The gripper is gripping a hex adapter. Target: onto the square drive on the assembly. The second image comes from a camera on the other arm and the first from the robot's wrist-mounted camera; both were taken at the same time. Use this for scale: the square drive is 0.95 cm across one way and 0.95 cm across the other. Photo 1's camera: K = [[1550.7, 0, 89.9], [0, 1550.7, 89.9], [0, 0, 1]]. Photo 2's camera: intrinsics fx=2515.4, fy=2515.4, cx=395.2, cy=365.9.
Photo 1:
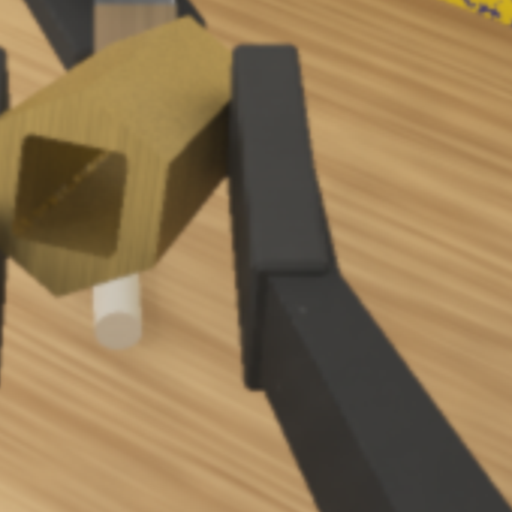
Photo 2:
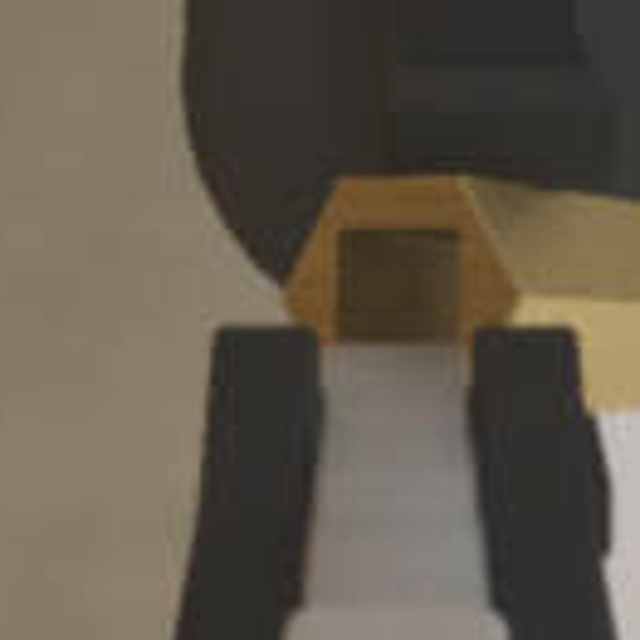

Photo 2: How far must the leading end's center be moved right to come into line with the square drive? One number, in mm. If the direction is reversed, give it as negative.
0
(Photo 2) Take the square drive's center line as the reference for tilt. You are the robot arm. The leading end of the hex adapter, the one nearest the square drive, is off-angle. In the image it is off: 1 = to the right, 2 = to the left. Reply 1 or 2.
2
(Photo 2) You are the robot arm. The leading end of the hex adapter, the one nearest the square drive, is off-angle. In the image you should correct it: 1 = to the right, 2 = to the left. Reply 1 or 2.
1
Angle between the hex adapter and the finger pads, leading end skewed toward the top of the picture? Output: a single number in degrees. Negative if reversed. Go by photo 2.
+16
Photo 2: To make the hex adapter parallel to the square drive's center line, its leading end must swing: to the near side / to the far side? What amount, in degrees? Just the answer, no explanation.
far side, 18 deg
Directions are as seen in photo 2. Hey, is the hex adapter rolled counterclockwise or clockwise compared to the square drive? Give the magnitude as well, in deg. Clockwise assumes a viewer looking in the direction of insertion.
clockwise, 4 deg
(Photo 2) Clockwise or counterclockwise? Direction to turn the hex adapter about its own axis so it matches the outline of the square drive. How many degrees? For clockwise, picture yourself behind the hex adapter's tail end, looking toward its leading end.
counterclockwise, 4 deg
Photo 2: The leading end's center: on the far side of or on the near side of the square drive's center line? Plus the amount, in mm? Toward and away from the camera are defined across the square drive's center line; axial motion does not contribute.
near side, 5 mm
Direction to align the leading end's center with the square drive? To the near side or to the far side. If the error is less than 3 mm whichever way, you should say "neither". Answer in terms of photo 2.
far side
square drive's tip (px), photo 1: (134, 35)
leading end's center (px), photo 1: (176, 99)
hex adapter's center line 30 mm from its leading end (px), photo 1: (101, 167)
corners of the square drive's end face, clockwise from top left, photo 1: (94, 4), (175, 3), (174, 66), (95, 66)
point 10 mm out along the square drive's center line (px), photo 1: (135, 91)
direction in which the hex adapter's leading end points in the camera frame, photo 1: [0.29, -0.21, 0.93]
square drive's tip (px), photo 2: (395, 412)
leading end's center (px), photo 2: (397, 297)
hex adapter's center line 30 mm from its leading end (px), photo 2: (566, 306)
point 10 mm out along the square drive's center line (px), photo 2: (395, 365)
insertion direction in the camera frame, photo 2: [0.00, 0.31, -0.95]
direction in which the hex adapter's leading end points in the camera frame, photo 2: [-0.46, 0.00, -0.89]
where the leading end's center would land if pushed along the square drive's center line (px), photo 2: (397, 346)
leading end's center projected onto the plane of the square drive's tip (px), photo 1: (173, 34)
